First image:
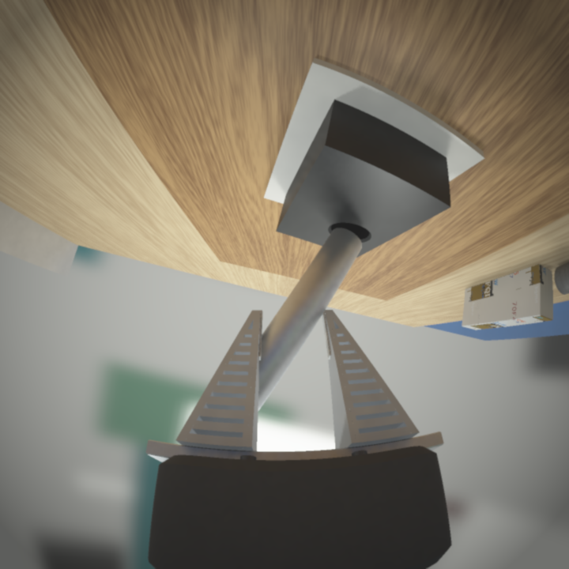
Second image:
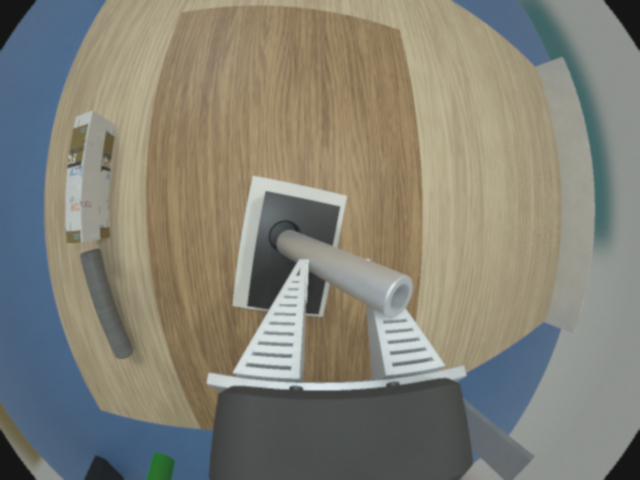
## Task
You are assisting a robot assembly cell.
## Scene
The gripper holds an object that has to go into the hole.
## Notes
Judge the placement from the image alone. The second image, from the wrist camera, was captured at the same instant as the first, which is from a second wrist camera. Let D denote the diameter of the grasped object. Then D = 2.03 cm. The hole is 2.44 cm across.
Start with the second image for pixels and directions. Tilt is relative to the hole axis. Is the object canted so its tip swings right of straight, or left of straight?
Left

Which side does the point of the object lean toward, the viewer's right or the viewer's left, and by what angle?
The viewer's left, 20°

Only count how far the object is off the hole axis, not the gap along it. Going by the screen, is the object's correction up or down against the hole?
The correction is up on the screen.

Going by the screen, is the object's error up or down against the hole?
The error is down on the screen.

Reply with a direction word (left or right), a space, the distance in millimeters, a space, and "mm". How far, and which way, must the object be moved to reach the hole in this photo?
left 1.9 mm

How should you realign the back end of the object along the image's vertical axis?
Tilt it up

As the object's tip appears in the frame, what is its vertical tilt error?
Tip tilted up

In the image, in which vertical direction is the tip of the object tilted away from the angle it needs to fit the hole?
Up
